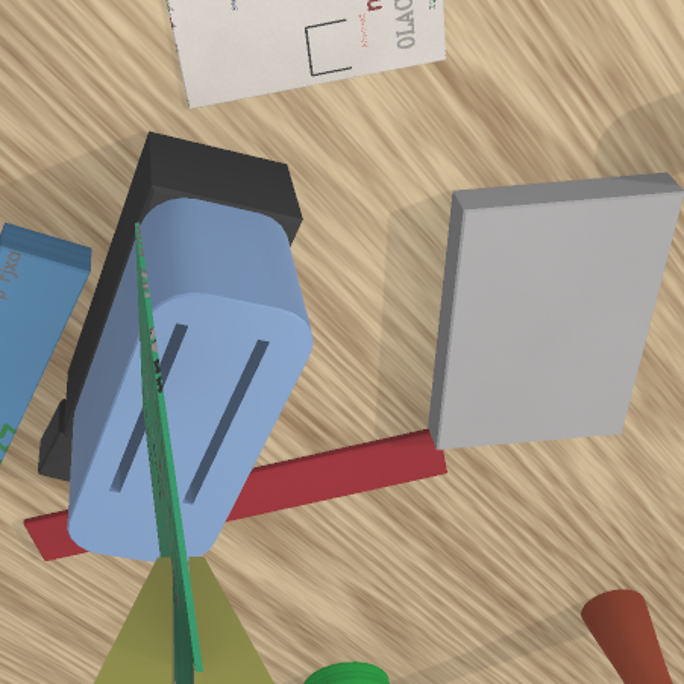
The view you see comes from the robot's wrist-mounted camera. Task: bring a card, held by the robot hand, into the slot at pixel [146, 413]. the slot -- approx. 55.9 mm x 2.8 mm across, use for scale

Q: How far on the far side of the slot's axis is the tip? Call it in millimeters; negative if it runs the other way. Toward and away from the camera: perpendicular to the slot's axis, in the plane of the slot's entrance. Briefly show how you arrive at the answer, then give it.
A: Tip at (141, 321), slot at (146, 413)
Gap along the axis ≈ 5.6 mm
Pushed straight in, it lands at (140, 303)
Its miss has a component of 110.0 px nearer to the camera
Scale that way ≈ 3.33 px/mm
Offset = 110.0 / 3.33 = 33.0 mm
=> -33.0
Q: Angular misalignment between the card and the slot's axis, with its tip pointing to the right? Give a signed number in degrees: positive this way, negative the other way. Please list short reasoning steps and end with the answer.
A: Tip at (141, 321)
50 mm back along its center line: (170, 549)
If it were straight, that would be at (147, 536)
The difference has a component of 22.8 px to the right
At about 6.23 px/mm, that's 22.8 / 6.23 = 3.7 mm
Its rear end leans asin(3.7 / 50) = 4° that way, so its tip points to the left
=> -4
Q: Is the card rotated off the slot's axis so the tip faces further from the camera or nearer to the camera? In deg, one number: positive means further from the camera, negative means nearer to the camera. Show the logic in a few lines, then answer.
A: Tip at (141, 321)
50 mm back along its center line: (170, 549)
If it were straight, that would be at (147, 536)
The difference has a component of 15.5 px further from the camera
At about 3.94 px/mm, that's 15.5 / 3.94 = 3.9 mm
Its rear end leans asin(3.9 / 50) = 4° that way, so its tip points nearer to the camera
=> -4
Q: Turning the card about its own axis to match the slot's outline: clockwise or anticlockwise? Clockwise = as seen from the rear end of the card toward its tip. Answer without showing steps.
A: clockwise
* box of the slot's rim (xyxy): [108, 323, 188, 492]
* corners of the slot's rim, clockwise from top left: (176, 323), (188, 325), (119, 492), (108, 491)
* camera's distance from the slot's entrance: 22.0 cm
